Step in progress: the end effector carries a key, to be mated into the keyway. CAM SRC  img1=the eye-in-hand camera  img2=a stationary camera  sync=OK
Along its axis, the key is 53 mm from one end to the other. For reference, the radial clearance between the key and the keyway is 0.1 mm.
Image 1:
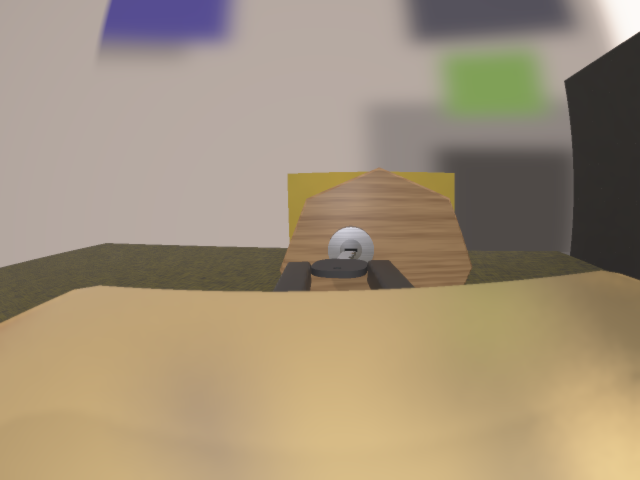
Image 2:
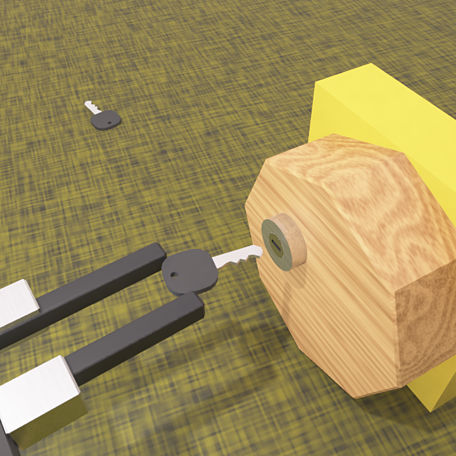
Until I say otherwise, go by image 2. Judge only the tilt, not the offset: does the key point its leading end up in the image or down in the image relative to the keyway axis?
Down

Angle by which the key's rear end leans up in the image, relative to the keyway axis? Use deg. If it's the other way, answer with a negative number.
+7

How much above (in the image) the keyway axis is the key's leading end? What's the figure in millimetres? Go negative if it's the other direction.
+0.8

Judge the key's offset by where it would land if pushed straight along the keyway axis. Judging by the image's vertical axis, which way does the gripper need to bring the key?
Down

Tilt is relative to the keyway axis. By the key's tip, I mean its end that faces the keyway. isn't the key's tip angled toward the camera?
yes

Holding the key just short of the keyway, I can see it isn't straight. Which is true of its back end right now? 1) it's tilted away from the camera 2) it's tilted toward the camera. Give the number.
1
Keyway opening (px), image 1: (351, 250)
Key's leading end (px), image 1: (349, 252)
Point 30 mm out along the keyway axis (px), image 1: (352, 260)
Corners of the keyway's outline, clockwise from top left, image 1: (344, 248), (357, 248), (357, 252), (344, 252)
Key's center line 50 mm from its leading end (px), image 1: (336, 273)
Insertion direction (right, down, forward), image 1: [0.08, -0.15, 0.99]
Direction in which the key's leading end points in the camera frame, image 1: [0.22, -0.14, 0.97]
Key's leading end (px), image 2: (261, 250)
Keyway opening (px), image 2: (276, 245)
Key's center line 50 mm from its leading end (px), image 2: (169, 278)
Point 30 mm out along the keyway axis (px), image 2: (226, 267)
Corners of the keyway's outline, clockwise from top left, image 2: (272, 238), (280, 249), (280, 252), (271, 241)
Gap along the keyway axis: 8.4 mm
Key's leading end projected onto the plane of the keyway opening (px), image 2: (275, 244)
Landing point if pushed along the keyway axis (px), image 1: (349, 250)

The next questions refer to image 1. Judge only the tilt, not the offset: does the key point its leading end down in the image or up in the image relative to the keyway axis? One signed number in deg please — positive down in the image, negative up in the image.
0
